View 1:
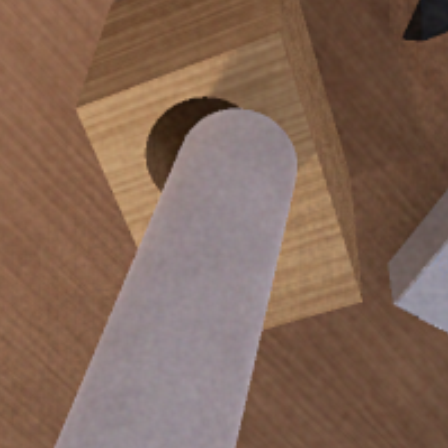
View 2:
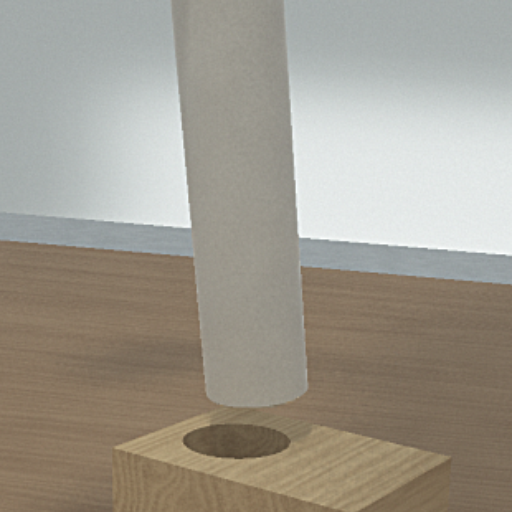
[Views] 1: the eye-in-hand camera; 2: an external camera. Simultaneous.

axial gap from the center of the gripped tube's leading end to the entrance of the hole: 9.8 mm
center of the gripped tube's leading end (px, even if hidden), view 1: (237, 165)
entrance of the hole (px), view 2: (236, 440)
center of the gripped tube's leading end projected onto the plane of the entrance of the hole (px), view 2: (256, 432)
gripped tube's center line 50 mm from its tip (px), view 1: (196, 293)
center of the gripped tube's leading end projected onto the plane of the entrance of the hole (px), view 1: (239, 144)
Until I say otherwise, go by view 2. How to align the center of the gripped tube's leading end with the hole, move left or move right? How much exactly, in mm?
left, 4.6 mm
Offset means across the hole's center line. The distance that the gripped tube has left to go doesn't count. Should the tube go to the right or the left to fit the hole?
It should go to the left.
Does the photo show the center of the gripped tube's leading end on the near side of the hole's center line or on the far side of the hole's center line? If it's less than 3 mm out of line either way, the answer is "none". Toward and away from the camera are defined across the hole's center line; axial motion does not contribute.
far side
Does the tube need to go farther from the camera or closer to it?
Closer to the camera, by 6.1 mm.
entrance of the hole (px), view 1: (204, 155)
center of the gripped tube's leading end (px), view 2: (257, 393)
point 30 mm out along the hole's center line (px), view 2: (239, 315)
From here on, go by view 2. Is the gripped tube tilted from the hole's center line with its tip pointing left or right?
right
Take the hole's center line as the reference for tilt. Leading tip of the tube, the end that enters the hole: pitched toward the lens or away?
Away
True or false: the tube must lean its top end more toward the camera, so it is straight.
False
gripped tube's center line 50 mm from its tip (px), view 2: (241, 182)
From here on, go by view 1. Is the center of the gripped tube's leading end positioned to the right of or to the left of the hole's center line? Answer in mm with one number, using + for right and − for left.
7.0
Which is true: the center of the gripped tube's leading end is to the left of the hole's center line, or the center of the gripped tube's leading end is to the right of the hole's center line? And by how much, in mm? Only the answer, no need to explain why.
right, 7.0 mm
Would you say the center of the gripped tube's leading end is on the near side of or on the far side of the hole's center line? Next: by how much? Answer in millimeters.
near side, 3.0 mm
